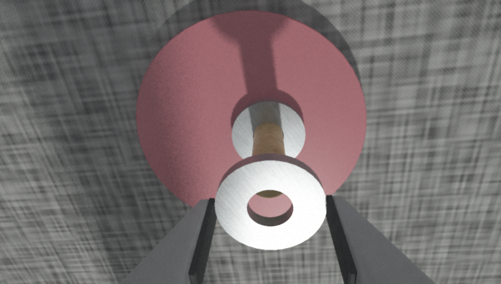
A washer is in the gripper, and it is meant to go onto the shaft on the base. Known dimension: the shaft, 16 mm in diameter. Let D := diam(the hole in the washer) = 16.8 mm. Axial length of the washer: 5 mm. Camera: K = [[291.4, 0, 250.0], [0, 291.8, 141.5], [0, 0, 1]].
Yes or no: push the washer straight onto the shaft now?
Yes. It's lined up and straight, so push it straight on.

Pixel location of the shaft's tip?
(269, 185)

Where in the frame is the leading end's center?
(269, 199)

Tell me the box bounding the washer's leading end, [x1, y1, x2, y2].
[217, 152, 323, 239]

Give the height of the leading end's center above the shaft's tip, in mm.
9.7

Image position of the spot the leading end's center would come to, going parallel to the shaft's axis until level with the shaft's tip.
(269, 184)

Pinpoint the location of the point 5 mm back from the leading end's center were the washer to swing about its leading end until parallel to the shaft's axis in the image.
(270, 208)

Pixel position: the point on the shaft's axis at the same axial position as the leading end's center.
(269, 200)

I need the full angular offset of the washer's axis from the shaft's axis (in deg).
0
